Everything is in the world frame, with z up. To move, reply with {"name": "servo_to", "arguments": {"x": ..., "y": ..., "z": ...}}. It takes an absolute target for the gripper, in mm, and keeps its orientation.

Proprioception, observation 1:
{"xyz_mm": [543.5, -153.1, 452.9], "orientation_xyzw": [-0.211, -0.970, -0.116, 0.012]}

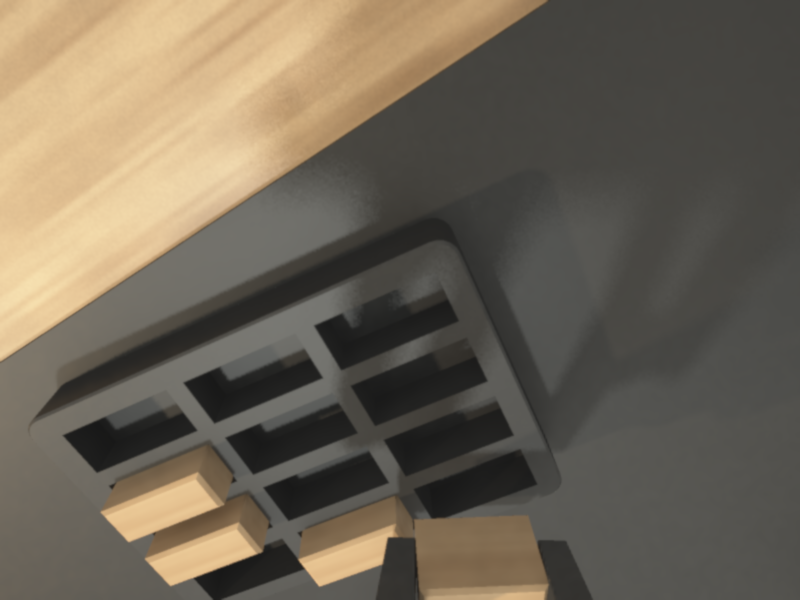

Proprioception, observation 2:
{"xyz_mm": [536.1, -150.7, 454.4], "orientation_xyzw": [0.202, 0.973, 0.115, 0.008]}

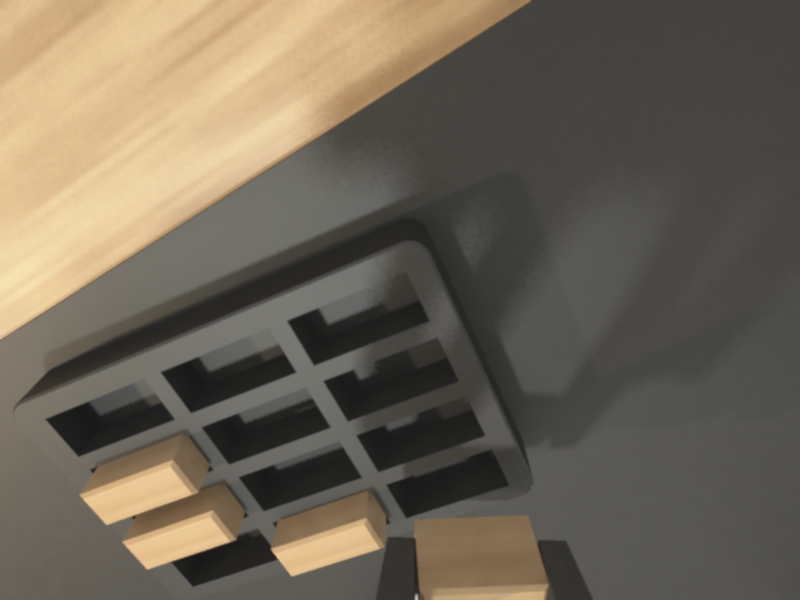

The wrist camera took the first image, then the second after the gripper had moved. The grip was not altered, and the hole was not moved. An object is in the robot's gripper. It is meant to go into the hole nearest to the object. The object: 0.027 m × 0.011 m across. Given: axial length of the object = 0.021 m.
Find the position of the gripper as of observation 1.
[543.5, -153.1, 452.9]
